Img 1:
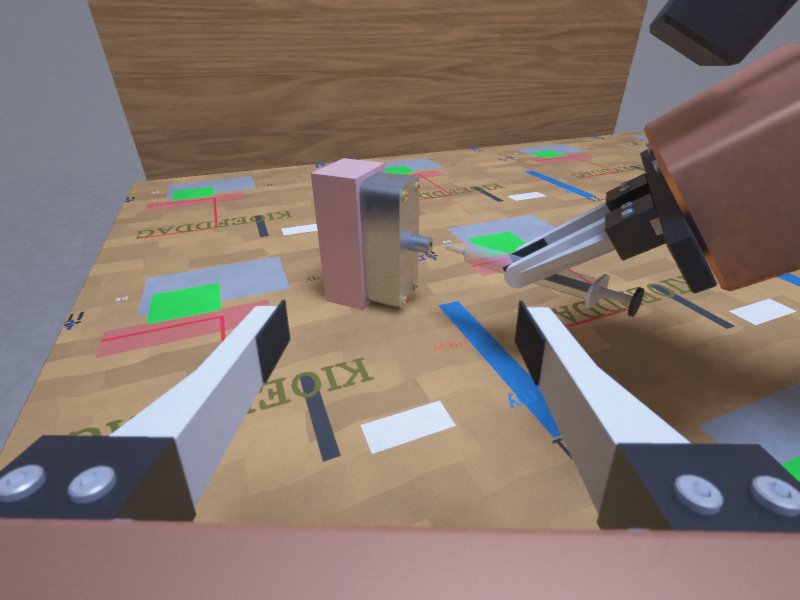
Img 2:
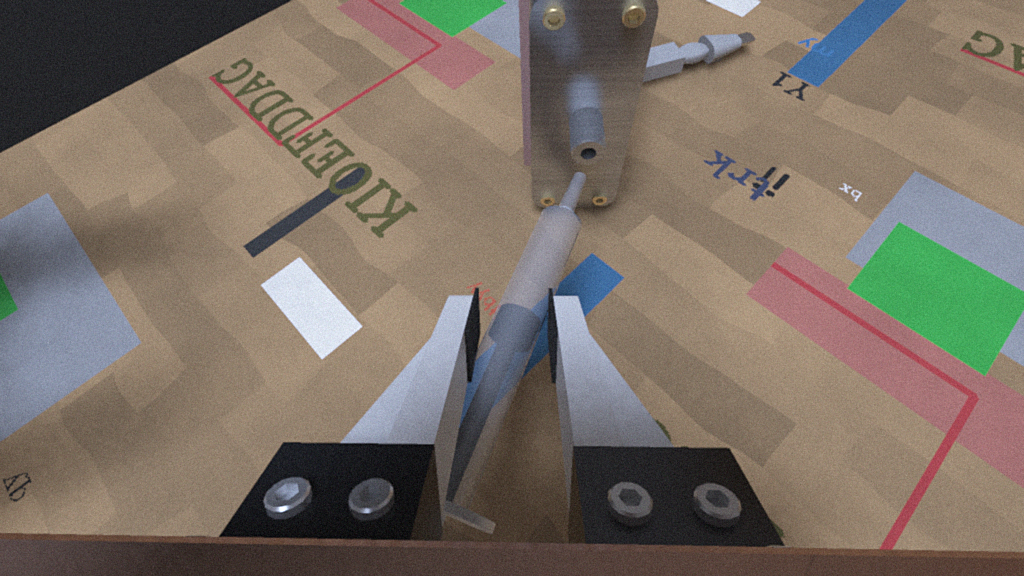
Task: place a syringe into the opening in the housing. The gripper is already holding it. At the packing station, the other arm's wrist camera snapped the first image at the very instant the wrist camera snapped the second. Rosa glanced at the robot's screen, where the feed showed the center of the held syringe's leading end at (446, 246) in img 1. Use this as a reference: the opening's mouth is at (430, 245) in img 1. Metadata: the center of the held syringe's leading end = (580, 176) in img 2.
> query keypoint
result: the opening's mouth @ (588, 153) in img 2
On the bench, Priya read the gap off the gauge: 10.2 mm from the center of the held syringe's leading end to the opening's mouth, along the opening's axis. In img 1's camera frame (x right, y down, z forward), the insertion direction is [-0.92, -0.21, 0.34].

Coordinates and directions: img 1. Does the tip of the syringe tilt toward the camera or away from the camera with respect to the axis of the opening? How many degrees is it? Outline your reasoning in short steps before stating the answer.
If it were straight, the syringe would be seen about 75° from end-on
It's seen about 55° from end-on
Its tail end leans 75 - 55 = 20° toward the camera, so its tip points away from the camera
Answer: Away, 20°
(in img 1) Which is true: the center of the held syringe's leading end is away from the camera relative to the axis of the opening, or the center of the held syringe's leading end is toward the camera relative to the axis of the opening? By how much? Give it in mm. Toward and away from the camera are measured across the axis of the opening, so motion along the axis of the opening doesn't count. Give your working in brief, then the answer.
Img 1: tip at (446, 246), opening at (430, 245)
Img 2: tip at (580, 176), opening at (588, 153)
Let g be the gap along the axis, d the offset away from img 1's camera, and s the offset downward in img 1
s ≈ -1.1 mm
In img 1 it looks 8.7 mm out along the axis: 0.96 g + 0.3 d = 8.7
In img 2 it looks -2.4 mm across the axis (right is positive): 0.82 d - 0.57 s = -2.4
Solving: g = 10.2 mm, d = -3.7 mm
Answer: Toward, 3.7 mm
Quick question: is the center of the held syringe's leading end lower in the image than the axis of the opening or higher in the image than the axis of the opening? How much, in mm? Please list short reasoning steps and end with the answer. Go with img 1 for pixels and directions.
Tip at (446, 246), opening at (430, 245)
Gap along the axis ≈ 10.2 mm
Pushed straight in, it lands at (428, 243)
Its miss has a component of 1.9 px up in the image
Scale that way ≈ 1.83 px/mm
Offset = 1.9 / 1.83 = 1.0 mm
Answer: Higher, 1.0 mm
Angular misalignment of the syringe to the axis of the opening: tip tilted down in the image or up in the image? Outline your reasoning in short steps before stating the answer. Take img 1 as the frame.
Tip at (446, 246)
50 mm back along its center line: (531, 271)
If it were straight, that would be at (542, 263)
The difference has a component of 9.5 px down in the image
At about 2.1 px/mm, that's 9.5 / 2.1 = 4.5 mm
Its tail end leans asin(4.5 / 50) = 5° that way, so its tip points up in the image
Answer: Up
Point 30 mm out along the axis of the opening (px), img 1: (483, 255)
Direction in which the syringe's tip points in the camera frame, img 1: [-0.72, -0.31, 0.62]
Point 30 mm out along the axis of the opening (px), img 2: (596, 249)
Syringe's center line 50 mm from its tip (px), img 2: (505, 349)
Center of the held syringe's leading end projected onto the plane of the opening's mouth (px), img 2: (578, 146)
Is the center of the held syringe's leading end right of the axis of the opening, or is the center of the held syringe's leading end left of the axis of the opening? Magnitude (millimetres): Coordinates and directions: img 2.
Left, 2.5 mm
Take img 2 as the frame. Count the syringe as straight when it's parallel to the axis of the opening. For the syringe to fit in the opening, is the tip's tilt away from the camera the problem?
Yes
